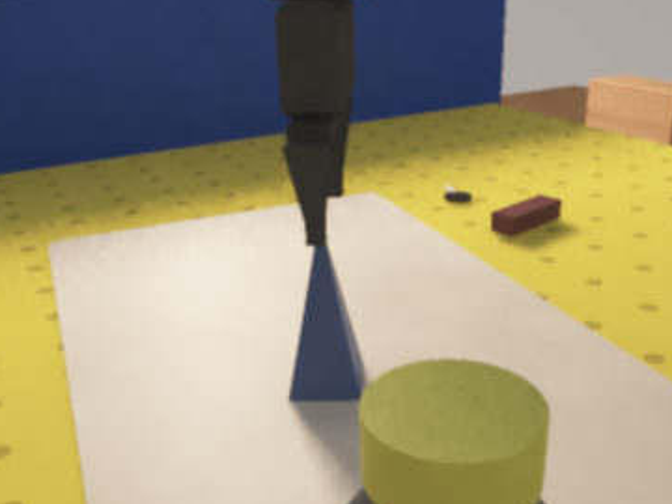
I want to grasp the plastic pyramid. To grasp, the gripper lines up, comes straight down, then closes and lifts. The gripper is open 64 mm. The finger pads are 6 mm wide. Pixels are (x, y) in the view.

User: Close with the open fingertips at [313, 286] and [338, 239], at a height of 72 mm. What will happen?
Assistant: It's held firmly, and lifts cleanly.
